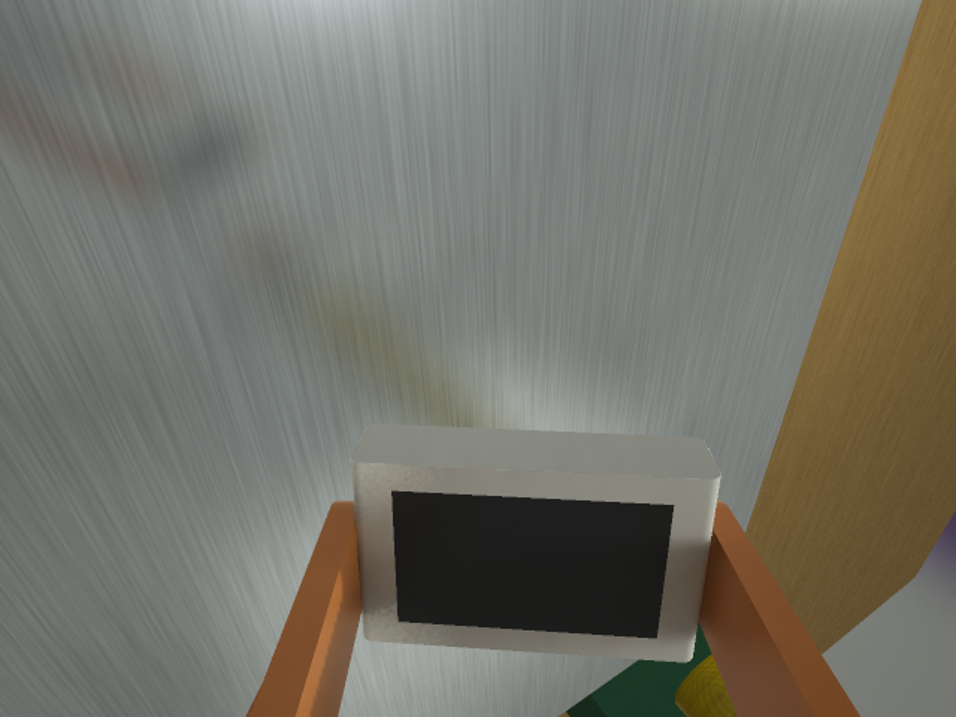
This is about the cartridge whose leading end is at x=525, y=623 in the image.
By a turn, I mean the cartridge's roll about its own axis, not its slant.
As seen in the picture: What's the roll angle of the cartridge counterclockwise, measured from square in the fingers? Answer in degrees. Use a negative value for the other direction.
-5
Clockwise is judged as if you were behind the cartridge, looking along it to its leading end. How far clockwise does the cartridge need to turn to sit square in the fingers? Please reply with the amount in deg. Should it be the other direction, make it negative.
-5
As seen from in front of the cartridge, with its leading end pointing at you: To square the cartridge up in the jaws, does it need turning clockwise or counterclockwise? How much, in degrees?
Clockwise, 5°
